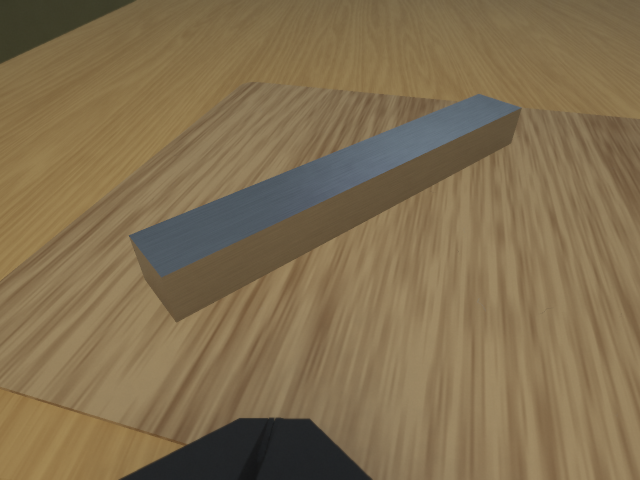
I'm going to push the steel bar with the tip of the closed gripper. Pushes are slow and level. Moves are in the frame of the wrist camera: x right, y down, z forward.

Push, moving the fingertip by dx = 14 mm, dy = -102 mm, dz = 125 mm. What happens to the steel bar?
It slides, and turns clockwise by about 25° (seen from above).

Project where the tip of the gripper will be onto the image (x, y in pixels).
[322, 160]

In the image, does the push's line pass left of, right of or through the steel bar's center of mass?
Left of it
